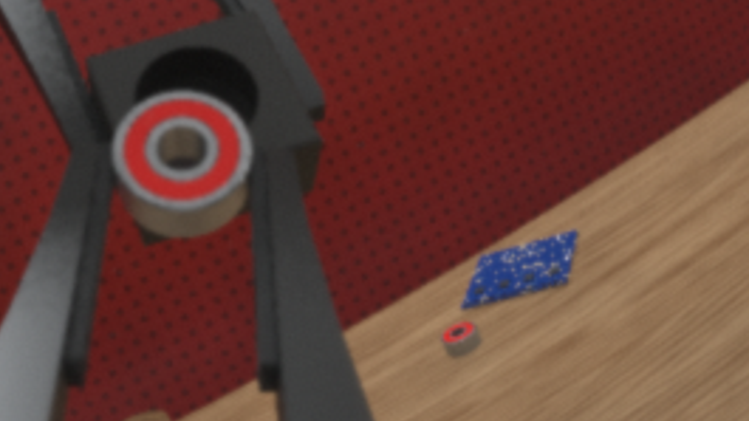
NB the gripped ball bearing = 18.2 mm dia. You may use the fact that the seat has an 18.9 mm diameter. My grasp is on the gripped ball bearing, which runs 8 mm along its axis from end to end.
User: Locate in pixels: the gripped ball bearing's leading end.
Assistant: [182, 177]
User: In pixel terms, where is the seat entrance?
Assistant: [196, 95]
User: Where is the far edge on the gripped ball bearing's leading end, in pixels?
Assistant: [182, 121]
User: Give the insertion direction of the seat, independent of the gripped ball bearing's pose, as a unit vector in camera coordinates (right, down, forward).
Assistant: [-0.04, 0.60, 0.80]
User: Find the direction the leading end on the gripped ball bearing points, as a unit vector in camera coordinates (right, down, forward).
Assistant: [-0.03, 0.58, 0.81]
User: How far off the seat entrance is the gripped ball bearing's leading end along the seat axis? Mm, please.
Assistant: 5.2 mm
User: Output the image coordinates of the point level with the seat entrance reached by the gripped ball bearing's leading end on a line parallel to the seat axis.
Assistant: [183, 195]
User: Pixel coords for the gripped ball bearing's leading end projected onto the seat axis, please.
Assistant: [196, 76]
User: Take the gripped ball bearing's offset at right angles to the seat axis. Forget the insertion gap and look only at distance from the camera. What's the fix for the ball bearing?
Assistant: Move it away from the camera.
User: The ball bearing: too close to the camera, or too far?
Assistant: Too close
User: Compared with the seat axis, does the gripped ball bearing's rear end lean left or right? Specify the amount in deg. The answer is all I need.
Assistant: left, 0.4 deg
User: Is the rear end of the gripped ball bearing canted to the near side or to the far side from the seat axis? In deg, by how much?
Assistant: near side, 1.2 deg
